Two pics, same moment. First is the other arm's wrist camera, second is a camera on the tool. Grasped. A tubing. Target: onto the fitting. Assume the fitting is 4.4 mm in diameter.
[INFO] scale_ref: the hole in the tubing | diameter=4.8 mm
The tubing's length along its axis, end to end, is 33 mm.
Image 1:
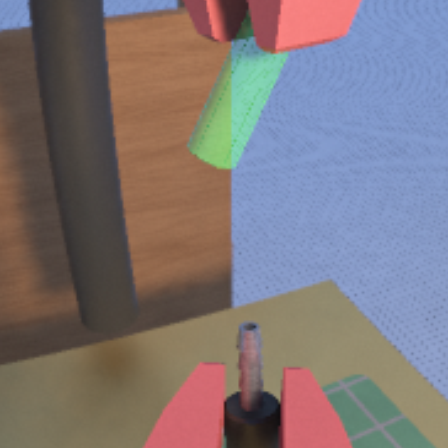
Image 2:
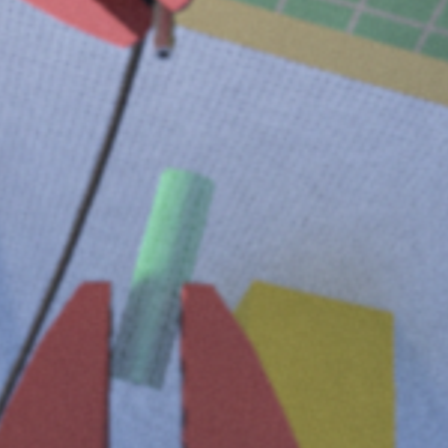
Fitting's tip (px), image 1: (249, 326)
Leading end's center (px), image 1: (210, 157)
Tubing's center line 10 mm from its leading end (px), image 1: (237, 99)
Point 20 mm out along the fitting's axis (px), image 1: (246, 219)
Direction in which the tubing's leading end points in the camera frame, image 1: [-0.42, 0.90, 0.12]
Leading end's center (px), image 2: (189, 177)
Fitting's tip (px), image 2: (163, 54)
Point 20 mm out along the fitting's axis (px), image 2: (162, 140)
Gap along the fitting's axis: 30.1 mm
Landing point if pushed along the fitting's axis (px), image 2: (187, 41)
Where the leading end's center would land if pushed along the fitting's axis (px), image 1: (217, 323)
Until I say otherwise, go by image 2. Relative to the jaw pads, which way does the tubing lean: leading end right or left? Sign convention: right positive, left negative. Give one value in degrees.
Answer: +14.3
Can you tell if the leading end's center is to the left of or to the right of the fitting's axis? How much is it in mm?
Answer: 4.3 mm right
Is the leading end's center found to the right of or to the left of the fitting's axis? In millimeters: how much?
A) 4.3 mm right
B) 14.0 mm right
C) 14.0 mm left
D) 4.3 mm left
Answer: A
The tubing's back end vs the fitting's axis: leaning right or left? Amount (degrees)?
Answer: 14.5° left
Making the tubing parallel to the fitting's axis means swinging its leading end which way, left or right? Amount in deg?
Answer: 14.5° left
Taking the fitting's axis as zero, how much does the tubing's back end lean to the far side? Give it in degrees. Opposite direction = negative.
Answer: +20.4
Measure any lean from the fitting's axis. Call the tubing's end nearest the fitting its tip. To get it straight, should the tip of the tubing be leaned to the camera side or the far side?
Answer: Lean it 20.4° to the far side.
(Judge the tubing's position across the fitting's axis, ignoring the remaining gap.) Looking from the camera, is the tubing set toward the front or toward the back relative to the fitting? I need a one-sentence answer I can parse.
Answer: It is set toward the front.
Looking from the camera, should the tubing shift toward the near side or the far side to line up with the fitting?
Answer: Far side
